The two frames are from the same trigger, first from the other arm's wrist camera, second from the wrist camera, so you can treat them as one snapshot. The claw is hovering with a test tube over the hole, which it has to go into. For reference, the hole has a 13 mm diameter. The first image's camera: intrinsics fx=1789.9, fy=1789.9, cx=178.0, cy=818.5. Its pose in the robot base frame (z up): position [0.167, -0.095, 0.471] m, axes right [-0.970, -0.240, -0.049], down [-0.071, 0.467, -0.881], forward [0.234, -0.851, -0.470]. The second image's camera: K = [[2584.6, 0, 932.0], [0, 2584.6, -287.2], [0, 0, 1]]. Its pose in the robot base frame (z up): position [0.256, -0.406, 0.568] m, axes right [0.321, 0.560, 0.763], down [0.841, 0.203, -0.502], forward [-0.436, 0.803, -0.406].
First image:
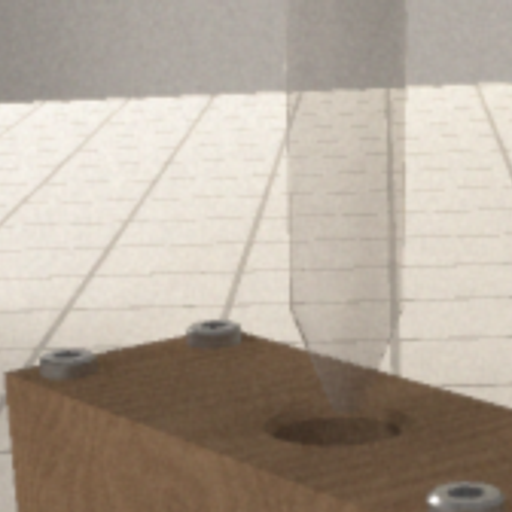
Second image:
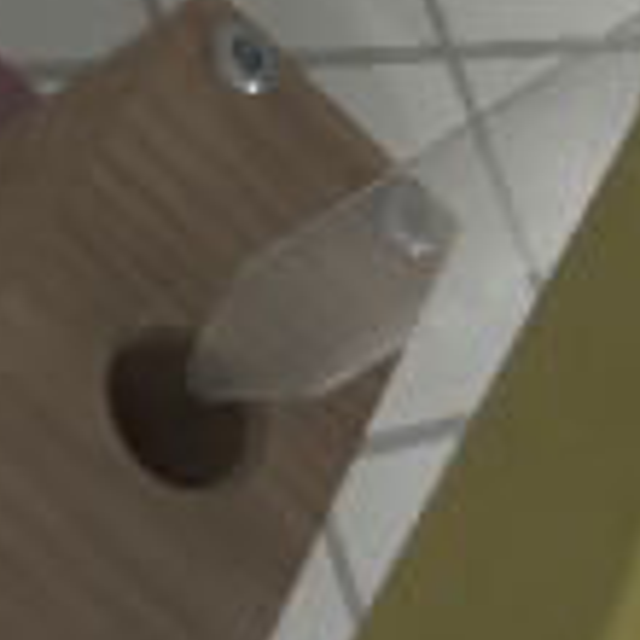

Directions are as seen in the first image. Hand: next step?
Move the test tube 1 mm left. Then slide it straight in.
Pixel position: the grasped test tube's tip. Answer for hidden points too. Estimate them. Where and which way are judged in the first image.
(347, 409)
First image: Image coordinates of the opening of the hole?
(338, 424)
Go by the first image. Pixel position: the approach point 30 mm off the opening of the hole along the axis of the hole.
(335, 107)
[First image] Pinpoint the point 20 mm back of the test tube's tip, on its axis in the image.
(346, 201)
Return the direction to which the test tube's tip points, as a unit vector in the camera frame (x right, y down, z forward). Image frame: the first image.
[0.05, 0.88, 0.47]
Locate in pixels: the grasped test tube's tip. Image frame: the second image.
(199, 379)
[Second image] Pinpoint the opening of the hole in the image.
(188, 400)
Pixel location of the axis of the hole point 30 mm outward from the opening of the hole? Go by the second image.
(463, 232)
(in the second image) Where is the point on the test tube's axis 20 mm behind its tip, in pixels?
(380, 269)
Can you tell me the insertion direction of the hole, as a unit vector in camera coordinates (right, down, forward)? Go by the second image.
[-0.76, 0.50, 0.41]
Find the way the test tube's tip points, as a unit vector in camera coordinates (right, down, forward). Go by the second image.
[-0.76, 0.50, 0.41]
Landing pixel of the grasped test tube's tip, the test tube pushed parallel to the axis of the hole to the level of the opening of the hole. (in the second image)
(186, 388)
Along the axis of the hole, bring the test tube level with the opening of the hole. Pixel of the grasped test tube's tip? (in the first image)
(347, 424)
